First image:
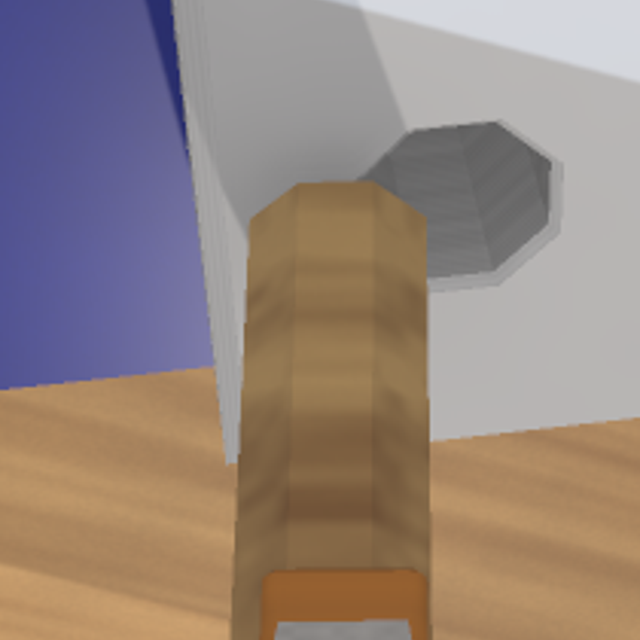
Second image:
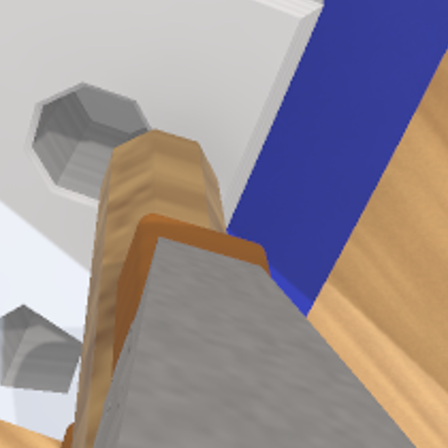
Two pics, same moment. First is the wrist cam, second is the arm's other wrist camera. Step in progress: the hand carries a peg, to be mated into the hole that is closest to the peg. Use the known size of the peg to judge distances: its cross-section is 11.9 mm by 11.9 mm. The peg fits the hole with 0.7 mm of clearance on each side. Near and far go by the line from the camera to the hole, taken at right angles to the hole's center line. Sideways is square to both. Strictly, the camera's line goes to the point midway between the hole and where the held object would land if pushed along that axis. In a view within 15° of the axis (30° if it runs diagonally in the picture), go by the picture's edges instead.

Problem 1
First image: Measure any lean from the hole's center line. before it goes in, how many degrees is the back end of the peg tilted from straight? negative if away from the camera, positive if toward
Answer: -5.9°
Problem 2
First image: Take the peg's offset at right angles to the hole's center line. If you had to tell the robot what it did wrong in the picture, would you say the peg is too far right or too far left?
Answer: I'd say it's too far left.
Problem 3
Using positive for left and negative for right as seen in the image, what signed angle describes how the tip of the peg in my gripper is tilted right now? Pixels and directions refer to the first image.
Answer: -8.7°
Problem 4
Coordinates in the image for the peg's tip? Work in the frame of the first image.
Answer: (339, 243)
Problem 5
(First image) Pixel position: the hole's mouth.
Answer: (456, 210)
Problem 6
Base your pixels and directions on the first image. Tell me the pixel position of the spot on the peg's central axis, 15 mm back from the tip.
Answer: (336, 416)
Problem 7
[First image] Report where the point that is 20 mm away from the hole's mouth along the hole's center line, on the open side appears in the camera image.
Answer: (505, 412)
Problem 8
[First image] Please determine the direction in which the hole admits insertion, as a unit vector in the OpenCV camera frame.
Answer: [-0.12, -0.74, 0.66]
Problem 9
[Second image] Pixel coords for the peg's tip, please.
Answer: (159, 183)
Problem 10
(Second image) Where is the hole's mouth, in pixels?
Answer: (91, 148)
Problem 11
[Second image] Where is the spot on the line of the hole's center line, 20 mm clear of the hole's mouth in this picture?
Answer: (44, 241)
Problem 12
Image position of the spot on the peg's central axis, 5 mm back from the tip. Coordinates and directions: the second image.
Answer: (159, 202)
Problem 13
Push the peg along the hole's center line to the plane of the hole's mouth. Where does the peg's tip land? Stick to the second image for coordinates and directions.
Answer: (162, 174)
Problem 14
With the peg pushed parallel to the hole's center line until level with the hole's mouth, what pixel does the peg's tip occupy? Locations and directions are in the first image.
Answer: (335, 222)
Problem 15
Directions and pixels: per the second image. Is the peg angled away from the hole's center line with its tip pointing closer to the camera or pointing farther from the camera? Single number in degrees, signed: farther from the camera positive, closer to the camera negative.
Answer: 7.6
